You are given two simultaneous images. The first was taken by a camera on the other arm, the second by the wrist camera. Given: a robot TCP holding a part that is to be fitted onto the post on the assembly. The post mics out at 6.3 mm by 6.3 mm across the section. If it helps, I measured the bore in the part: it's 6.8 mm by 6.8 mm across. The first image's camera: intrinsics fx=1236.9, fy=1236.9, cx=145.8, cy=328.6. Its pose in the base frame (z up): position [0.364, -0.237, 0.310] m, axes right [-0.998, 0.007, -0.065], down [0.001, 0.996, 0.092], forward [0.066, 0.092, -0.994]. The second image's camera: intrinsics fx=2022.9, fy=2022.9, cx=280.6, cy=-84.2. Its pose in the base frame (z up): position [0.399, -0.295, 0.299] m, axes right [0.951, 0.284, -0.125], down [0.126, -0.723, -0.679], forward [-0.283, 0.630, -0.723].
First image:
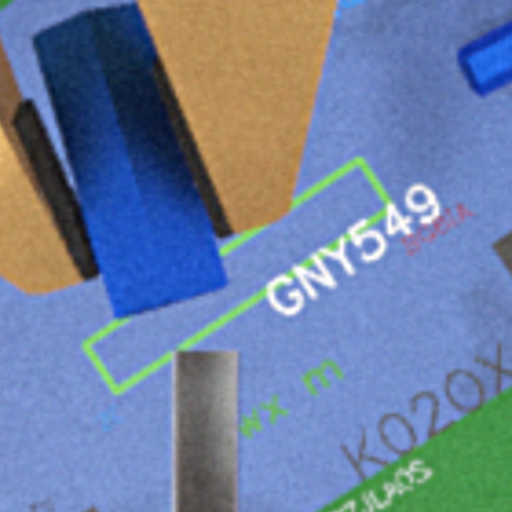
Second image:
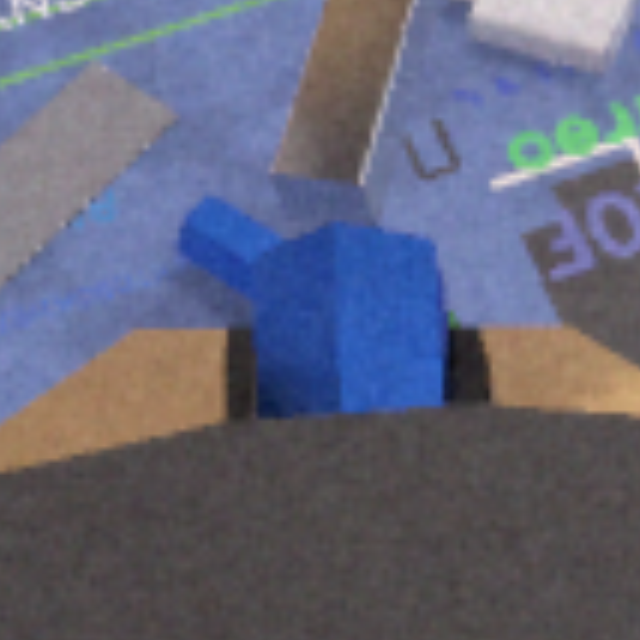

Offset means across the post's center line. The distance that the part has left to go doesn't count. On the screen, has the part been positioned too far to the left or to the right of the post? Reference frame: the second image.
It has been positioned too far to the right.

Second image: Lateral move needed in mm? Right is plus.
-2.8 mm

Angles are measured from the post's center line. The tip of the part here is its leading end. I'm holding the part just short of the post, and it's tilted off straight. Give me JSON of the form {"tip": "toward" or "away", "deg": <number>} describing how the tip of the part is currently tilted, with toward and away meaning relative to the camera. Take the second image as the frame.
{"tip": "away", "deg": 6}

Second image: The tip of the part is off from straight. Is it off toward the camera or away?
away

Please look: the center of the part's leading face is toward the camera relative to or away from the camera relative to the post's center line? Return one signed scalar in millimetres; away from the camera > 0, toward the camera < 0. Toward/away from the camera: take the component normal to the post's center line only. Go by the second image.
-1.2

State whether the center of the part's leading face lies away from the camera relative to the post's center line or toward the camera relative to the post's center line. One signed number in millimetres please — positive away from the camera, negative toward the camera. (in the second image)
-1.2

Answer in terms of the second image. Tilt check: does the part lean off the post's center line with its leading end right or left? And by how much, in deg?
Left, 16 degrees

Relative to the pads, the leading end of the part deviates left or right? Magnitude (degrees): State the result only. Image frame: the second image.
0 degrees

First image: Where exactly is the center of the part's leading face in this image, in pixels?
(172, 303)

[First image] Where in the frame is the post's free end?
(204, 350)

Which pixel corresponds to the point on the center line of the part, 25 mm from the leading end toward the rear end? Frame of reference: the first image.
(99, 56)

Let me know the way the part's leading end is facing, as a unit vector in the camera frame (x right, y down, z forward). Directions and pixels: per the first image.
[0.29, 0.96, 0.00]

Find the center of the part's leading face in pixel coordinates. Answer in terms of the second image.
(351, 269)

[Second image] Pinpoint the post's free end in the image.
(324, 203)

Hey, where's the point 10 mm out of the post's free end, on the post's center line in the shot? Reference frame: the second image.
(283, 341)

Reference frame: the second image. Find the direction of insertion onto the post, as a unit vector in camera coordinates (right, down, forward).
[0.27, -0.79, 0.55]

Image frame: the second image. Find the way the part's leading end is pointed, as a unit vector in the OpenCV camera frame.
[-0.01, -0.78, 0.63]

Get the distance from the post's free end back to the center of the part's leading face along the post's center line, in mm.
4.5 mm

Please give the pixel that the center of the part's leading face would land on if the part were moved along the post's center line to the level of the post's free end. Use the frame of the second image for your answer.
(368, 208)

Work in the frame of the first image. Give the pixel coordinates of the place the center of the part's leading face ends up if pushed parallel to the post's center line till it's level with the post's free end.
(172, 350)
